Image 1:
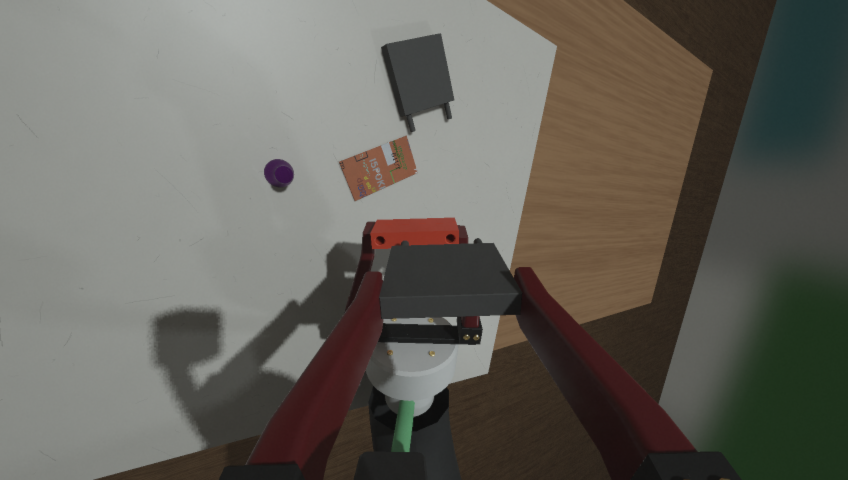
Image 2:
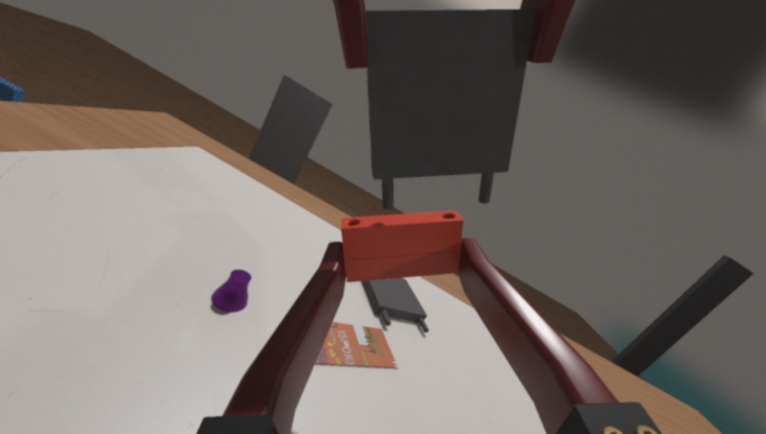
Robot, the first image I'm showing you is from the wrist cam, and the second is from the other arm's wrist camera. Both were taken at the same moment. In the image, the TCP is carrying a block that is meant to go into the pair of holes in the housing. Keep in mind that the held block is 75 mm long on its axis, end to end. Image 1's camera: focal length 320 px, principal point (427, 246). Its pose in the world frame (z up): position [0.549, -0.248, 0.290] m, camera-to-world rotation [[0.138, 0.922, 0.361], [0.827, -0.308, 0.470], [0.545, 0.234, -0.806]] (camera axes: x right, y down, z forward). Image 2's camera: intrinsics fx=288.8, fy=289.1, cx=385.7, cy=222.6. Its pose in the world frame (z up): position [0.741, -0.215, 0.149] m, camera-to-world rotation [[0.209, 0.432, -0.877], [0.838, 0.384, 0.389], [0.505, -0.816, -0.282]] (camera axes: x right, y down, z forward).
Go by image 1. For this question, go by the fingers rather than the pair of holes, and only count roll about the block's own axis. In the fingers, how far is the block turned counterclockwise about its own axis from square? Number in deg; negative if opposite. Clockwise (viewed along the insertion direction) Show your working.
Across its leading end, its midline runs from (401, 244) to (481, 241)
Square in the fingers, that would run from (401, 244) to (481, 241)
So it's rolled about 0°
Answer: 0
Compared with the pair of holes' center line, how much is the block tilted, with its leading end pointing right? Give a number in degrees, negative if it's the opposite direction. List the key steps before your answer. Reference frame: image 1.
Leading end at (441, 242)
50 mm back along its center line: (446, 279)
If it were straight, that would be at (446, 278)
The difference has a component of 0.3 px right
At about 2.03 px/mm, that's 0.3 / 2.03 = 0.1 mm
Its rear end leans asin(0.1 / 50) = 0° that way
Answer: 0
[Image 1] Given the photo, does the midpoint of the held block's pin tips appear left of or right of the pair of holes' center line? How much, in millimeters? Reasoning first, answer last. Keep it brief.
Leading end at (441, 242), pair of holes at (415, 239)
Gap along the axis ≈ 6.2 mm
Pushed straight in, it lands at (440, 239)
Its miss has a component of 25.7 px right
Scale that way ≈ 1.52 px/mm
Offset = 25.7 / 1.52 = 16.9 mm
Answer: right, 16.9 mm
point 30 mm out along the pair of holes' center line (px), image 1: (413, 258)
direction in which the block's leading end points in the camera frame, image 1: [-0.01, -0.37, 0.93]
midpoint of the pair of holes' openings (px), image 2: (401, 219)
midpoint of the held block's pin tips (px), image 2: (436, 205)
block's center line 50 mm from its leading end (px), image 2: (443, 89)
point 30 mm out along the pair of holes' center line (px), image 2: (401, 156)
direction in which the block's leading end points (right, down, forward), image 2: [0.02, 0.89, 0.45]
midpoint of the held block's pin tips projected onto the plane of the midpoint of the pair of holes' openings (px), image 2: (435, 216)
